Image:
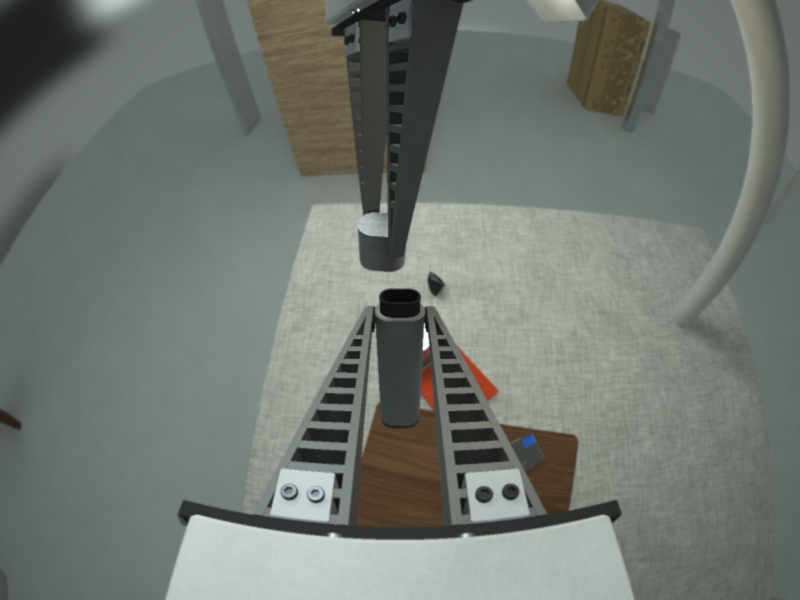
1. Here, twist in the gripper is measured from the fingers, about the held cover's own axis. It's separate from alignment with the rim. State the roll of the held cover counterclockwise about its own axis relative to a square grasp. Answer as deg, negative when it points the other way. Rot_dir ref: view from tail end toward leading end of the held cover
-31
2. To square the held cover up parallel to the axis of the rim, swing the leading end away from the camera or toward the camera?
toward
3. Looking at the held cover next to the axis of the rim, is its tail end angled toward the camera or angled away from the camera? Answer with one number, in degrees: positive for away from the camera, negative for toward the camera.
-19
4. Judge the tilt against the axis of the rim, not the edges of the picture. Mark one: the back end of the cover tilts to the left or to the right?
right
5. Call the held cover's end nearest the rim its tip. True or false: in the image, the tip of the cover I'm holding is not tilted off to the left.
False
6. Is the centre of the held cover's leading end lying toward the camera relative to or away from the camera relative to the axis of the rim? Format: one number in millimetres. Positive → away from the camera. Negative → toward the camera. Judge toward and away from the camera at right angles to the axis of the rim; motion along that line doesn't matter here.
31.7
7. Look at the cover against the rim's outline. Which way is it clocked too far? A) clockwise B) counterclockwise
A
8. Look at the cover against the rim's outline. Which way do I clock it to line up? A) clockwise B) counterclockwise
B
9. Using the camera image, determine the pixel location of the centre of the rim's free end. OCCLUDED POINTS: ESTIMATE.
(400, 295)
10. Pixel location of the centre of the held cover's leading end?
(382, 259)
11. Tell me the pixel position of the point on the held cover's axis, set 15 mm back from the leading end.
(382, 240)
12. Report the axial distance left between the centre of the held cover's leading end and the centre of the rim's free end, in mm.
4.8
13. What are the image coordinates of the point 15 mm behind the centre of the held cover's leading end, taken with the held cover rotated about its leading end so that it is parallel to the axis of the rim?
(381, 235)
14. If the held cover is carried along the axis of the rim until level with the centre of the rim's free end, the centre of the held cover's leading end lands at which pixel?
(382, 266)
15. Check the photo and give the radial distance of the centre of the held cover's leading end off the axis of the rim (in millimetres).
33.0
